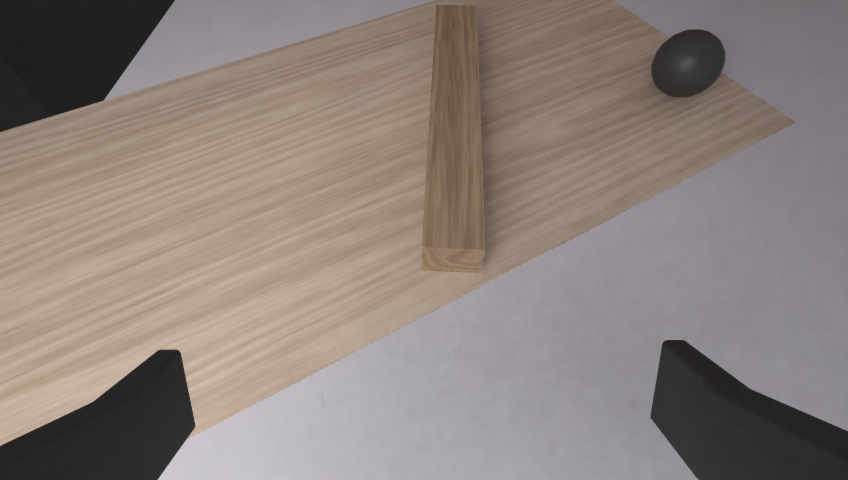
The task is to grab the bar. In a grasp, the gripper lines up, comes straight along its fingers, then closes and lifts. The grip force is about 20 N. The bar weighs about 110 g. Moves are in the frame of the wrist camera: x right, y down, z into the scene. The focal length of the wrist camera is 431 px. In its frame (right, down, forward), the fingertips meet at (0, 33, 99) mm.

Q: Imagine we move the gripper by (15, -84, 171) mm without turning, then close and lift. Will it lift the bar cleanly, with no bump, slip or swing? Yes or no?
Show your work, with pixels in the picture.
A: Open fingertips: (362, 160) and (532, 158)
Their height above the table: 15 mm
Way in: clear.
The fingers overlap it by 29 mm from their tips.
Width at the pads: 34 mm
Once gripped, the pads press on it head-on.
Weight: about 110 g
Center of mass: (454, 114)
The pads can hold that.
Answer: Yes
